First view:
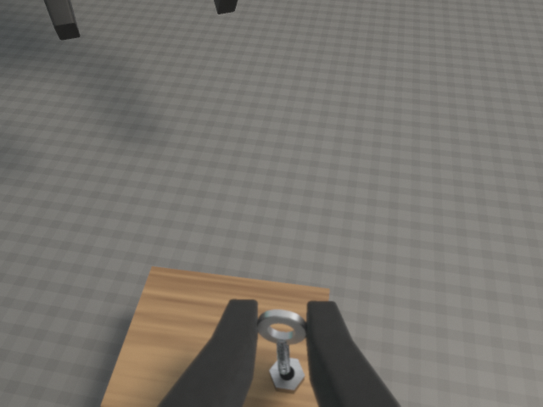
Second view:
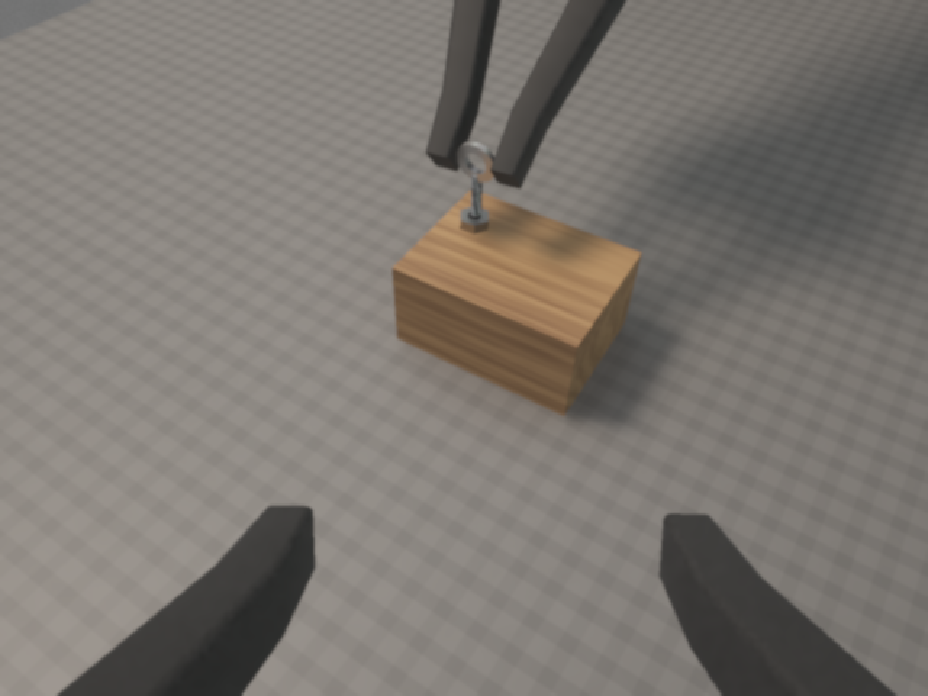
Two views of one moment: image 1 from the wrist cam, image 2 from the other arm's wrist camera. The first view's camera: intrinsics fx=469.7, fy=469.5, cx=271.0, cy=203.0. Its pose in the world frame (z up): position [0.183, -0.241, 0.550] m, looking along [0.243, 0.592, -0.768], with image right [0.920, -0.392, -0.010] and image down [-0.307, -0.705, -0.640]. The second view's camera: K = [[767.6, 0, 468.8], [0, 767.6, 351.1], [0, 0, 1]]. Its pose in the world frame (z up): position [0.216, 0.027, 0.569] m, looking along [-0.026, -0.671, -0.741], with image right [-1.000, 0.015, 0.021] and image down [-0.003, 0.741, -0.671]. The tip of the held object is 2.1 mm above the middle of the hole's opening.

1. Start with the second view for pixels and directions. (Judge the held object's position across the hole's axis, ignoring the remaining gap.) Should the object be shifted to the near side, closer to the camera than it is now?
No
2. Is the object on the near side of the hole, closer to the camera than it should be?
Yes
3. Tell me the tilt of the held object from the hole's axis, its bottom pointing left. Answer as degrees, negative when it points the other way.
-1
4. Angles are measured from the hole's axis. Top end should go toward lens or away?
away
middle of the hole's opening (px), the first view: (287, 372)
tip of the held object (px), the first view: (284, 368)
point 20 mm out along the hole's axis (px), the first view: (288, 347)
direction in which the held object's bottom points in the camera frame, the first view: [0.04, 0.74, 0.67]
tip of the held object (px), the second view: (476, 212)
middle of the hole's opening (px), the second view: (474, 215)
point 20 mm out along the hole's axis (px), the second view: (475, 167)
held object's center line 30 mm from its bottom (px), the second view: (477, 145)
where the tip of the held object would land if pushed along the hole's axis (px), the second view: (476, 217)
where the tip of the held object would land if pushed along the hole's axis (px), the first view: (284, 371)
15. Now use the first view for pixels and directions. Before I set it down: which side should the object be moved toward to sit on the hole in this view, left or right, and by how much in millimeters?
Right, 1.0 millimeters
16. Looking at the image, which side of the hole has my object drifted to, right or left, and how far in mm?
Left, 1.0 mm
